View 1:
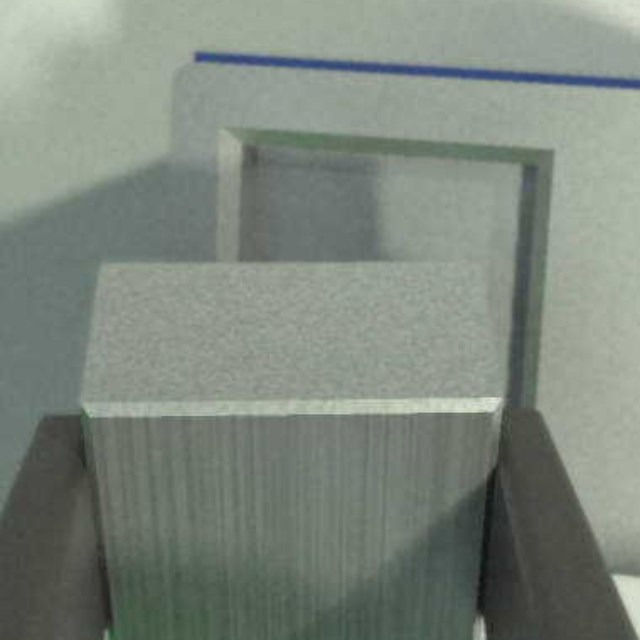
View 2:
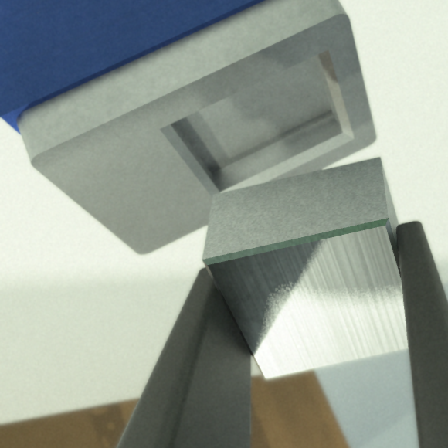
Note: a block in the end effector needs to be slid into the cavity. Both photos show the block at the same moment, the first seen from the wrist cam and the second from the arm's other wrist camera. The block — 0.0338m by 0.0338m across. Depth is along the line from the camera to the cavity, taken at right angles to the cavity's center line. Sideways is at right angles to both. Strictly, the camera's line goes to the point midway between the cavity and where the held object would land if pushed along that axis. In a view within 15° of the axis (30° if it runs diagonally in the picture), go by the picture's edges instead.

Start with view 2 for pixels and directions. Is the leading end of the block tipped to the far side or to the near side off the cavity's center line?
far side
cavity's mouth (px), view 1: (375, 307)
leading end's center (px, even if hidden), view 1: (294, 402)
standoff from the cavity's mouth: 32 mm
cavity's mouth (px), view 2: (268, 134)

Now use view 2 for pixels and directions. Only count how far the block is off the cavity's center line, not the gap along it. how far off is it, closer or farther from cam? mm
closer, 5 mm
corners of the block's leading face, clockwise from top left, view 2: (219, 194), (377, 158), (409, 275), (270, 305)
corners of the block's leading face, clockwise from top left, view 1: (111, 265), (469, 264), (451, 519), (136, 526)
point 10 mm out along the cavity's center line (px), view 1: (353, 318)
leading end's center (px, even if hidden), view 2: (320, 237)
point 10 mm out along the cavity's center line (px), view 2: (285, 168)
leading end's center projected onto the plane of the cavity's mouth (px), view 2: (262, 122)
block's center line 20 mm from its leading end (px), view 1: (295, 548)
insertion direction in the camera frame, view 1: [0.18, -0.17, 0.97]
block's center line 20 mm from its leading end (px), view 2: (320, 304)
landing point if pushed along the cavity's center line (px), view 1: (372, 354)
